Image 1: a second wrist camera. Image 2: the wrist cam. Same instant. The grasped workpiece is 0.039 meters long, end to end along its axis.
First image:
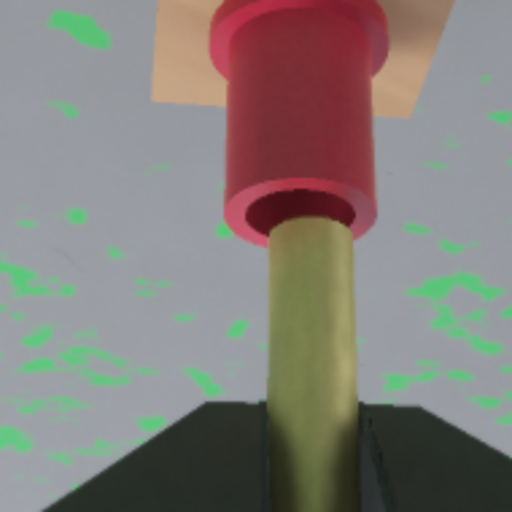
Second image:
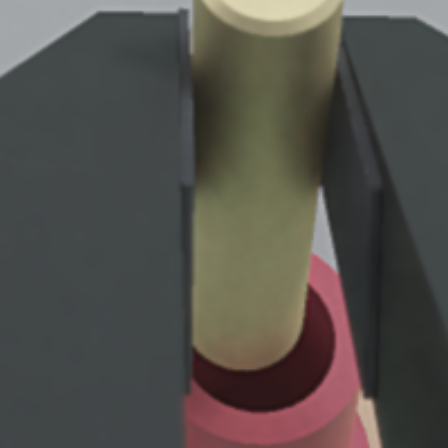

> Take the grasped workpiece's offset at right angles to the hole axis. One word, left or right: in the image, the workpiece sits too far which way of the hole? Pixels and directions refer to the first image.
right

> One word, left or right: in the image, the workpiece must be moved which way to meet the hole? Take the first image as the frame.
left

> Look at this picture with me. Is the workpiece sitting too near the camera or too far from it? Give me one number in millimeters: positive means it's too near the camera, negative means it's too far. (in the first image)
-0.7 mm

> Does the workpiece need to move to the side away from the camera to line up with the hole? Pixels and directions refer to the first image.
No

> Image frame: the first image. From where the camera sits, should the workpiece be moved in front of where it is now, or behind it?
in front
